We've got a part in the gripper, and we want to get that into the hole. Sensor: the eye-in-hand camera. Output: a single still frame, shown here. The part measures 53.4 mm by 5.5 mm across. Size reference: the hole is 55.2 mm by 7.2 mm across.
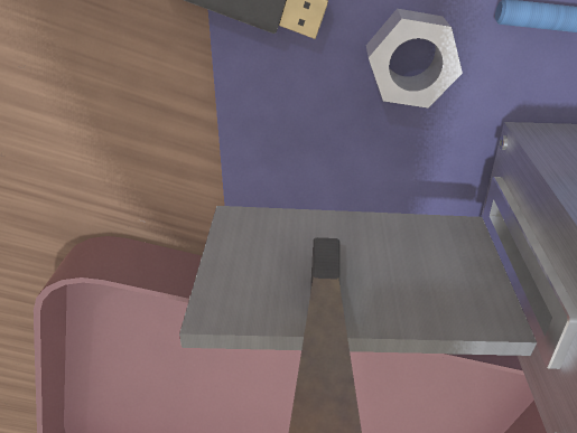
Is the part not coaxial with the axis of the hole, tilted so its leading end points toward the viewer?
No
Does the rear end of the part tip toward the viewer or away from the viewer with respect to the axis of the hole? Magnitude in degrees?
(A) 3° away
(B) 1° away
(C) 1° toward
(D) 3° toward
D
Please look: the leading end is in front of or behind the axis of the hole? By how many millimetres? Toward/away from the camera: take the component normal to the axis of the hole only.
1.2 mm behind
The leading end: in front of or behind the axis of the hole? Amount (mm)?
1.2 mm behind
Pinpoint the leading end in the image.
[503, 277]
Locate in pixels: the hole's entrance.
[515, 258]
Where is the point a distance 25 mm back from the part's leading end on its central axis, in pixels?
[423, 274]
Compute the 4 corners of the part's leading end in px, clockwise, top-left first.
[482, 216], [537, 342], [531, 355], [478, 228]
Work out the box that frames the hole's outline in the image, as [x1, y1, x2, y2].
[489, 199, 552, 336]
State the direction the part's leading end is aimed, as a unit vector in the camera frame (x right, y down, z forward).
[1.00, 0.04, 0.07]
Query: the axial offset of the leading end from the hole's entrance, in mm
3.4
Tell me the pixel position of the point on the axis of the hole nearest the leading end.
[504, 258]
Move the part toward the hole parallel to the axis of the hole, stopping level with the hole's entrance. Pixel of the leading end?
[514, 277]
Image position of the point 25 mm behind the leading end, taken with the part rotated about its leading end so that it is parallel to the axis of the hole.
[423, 275]
